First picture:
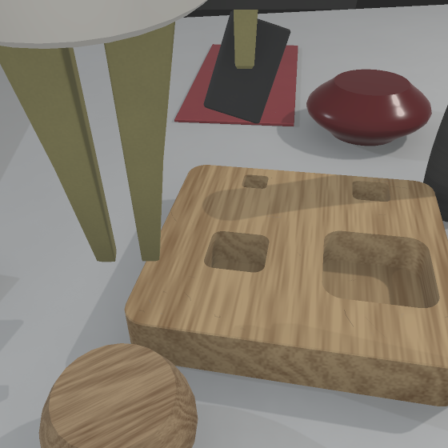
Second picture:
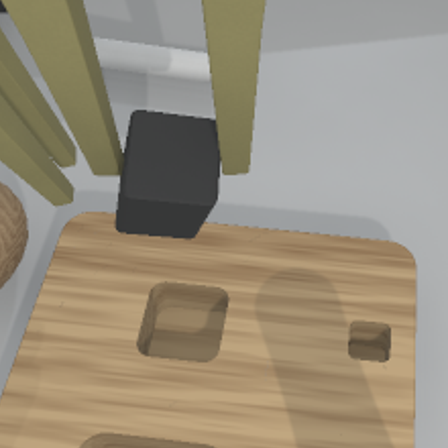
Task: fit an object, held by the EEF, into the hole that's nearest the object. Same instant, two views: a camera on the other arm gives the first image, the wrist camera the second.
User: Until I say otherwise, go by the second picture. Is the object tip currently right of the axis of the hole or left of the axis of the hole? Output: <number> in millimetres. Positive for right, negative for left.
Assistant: 1.2
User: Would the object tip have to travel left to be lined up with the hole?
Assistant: Yes
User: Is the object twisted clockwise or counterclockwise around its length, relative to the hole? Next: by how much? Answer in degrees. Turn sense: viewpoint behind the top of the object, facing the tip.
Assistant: 8 degrees counterclockwise
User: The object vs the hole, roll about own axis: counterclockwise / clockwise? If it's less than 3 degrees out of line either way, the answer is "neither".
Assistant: Counterclockwise
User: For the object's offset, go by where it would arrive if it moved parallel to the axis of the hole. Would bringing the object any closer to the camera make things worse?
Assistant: No
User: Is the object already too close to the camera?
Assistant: No
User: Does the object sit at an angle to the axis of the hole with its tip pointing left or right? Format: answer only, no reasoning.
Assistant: Left
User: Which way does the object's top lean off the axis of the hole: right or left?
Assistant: Right
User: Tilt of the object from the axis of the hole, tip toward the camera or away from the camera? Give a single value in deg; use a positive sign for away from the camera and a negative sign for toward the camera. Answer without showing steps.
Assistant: 21
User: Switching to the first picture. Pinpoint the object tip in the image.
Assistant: (231, 111)
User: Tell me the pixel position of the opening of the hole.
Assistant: (237, 250)
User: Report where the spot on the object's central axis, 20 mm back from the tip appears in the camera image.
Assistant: (248, 57)
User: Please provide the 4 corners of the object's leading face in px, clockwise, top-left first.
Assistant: (206, 99), (255, 115), (257, 124), (204, 107)
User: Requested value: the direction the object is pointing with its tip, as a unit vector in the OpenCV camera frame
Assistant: [-0.29, 0.87, 0.39]
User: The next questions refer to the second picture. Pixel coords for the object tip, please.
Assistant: (159, 197)
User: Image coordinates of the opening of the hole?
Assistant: (183, 320)
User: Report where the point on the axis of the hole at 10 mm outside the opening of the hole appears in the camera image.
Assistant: (180, 306)
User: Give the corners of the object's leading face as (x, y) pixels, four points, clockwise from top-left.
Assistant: (124, 157), (199, 166), (194, 238), (116, 231)
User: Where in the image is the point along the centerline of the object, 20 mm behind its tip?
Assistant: (167, 174)
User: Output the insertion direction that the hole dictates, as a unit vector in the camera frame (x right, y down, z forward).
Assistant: [-0.01, 0.63, 0.77]
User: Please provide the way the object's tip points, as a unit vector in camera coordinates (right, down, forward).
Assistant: [-0.26, 0.35, 0.90]
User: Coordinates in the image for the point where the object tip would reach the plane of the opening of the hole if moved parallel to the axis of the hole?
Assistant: (185, 313)
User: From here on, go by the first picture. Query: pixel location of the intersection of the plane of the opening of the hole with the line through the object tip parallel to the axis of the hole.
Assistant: (231, 249)
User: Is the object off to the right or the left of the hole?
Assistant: It's off to the left.
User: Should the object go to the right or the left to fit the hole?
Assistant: It should go to the right.
